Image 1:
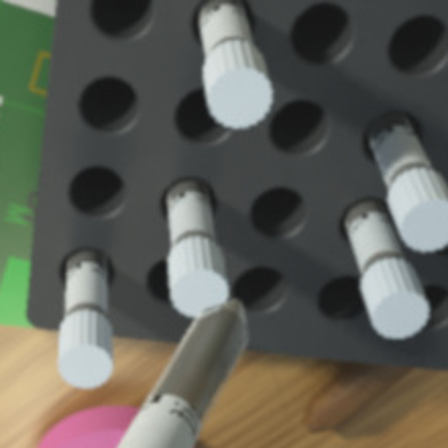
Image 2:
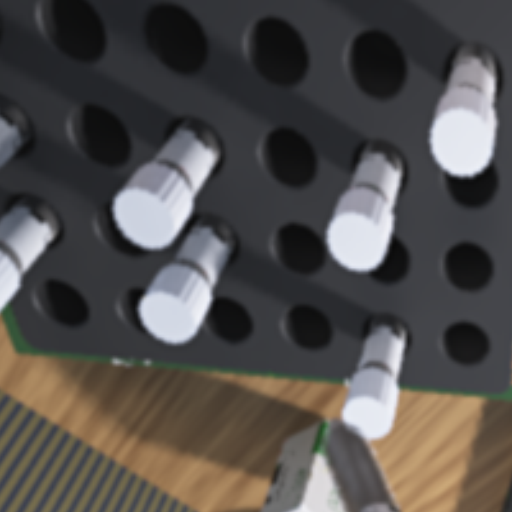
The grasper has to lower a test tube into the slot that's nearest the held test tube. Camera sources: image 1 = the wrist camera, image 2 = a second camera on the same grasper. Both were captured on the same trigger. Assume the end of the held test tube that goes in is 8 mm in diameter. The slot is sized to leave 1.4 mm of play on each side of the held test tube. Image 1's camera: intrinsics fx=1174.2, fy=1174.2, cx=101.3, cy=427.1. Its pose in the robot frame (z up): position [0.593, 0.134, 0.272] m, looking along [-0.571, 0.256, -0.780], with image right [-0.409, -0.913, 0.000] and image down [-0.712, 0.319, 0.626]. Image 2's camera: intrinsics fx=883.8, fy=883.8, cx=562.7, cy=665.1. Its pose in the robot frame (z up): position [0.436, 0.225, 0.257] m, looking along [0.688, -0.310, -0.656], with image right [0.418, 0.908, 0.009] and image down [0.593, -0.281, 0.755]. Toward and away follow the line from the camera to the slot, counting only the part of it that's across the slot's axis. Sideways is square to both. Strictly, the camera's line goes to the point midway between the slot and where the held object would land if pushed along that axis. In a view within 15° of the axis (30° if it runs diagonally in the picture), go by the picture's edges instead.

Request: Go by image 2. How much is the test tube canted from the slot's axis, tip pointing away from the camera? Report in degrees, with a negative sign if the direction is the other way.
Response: 9

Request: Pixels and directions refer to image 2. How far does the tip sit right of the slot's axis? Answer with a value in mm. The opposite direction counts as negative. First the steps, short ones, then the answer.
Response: Tip at (335,423), slot at (383,259)
Gap along the axis ≈ 63.4 mm
Pushed straight in, it lands at (381,254)
Its miss has a component of 2.7 px left
Scale that way ≈ 4.87 px/mm
Offset = 2.7 / 4.87 = 0.6 mm
=> -0.6

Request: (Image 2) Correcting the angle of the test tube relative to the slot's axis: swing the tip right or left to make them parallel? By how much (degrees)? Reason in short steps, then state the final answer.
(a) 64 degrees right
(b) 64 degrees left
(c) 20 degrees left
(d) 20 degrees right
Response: Tip at (335,423)
20 mm back along its center line: (363,490)
If it were straight, that would be at (314,497)
The difference has a component of 45.2 px right
At about 6.71 px/mm, that's 45.2 / 6.71 = 6.7 mm
Its rear end leans asin(6.7 / 20) = 20° that way, so its tip points left
=> d

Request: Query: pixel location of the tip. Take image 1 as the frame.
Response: (235,305)

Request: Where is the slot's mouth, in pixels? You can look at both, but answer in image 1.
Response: (205,117)

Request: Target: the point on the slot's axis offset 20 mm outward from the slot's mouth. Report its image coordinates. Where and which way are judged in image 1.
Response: (213,165)

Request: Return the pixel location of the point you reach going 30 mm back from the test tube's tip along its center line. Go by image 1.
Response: (168,424)

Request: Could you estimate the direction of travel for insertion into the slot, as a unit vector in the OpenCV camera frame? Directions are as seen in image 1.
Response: [0.00, -0.63, 0.78]

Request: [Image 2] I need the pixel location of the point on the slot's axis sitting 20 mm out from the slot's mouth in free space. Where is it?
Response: (371,304)

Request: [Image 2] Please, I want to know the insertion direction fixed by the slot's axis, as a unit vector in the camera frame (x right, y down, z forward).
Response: [-0.01, -0.76, 0.66]

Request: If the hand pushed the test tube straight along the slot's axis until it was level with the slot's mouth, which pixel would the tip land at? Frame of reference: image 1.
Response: (205,122)
